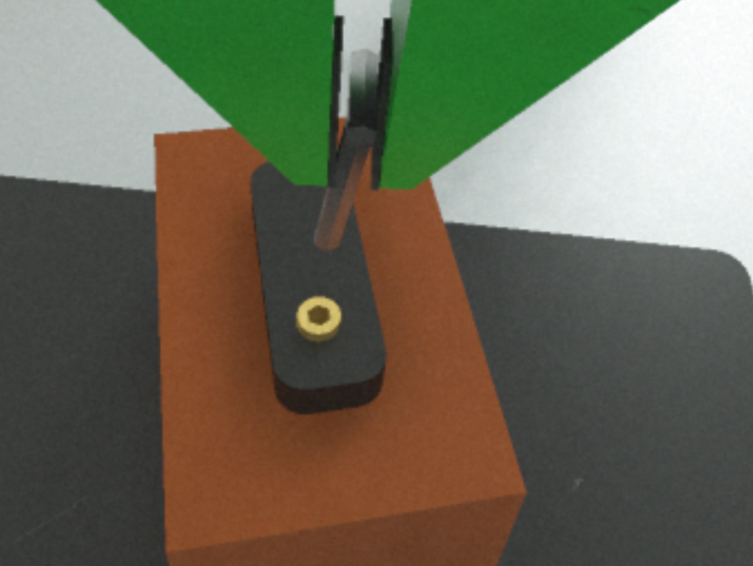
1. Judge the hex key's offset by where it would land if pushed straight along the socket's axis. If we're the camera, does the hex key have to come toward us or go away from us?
away from us
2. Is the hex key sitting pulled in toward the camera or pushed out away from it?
Pulled in toward the camera, 6 mm.
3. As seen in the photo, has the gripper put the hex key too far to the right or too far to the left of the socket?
It has put it too far to the right.
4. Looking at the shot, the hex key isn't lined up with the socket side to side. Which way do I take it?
Left
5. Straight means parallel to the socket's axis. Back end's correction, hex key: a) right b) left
b
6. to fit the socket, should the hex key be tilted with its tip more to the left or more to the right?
right
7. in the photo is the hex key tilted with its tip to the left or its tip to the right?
left
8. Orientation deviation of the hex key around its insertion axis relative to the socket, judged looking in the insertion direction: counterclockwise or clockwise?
clockwise
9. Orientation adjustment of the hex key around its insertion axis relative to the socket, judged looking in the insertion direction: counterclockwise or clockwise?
counterclockwise
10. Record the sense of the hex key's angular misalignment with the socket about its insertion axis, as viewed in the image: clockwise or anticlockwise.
clockwise
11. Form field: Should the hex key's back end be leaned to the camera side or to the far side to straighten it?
The back end should be leaned 8° to the far side.
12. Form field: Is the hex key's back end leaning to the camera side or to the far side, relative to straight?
The back end leans 8° to the camera side.
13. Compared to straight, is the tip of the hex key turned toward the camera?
No
